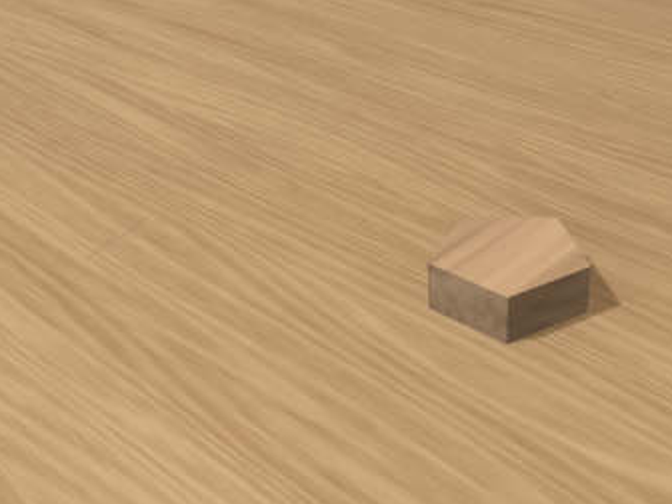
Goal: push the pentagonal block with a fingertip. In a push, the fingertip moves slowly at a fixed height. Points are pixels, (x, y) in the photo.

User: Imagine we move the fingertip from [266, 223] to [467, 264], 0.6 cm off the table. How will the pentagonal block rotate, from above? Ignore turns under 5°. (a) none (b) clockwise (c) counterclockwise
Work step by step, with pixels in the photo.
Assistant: In the photo, it goes mostly right.
The center of mass is at [508, 273].
The push's line passes through the center of mass.
Pushing right, through the center of mass, slides it with almost no turn.
Answer: a
